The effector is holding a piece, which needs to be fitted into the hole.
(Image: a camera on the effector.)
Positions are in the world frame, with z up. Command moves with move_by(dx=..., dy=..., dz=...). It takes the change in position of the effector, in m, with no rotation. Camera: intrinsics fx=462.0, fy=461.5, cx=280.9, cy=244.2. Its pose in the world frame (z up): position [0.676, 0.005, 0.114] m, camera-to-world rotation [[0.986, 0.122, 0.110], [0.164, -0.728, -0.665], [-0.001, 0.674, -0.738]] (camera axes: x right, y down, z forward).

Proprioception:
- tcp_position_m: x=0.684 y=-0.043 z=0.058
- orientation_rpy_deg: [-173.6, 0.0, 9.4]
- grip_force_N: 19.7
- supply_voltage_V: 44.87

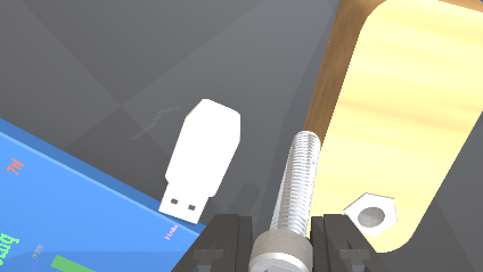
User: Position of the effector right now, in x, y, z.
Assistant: x=0.684 y=-0.043 z=0.058
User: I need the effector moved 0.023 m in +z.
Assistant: move_by(dx=0.000, dy=0.000, dz=0.023)
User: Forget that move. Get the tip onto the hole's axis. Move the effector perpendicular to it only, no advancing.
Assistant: move_by(dx=0.019, dy=-0.017, dz=0.000)
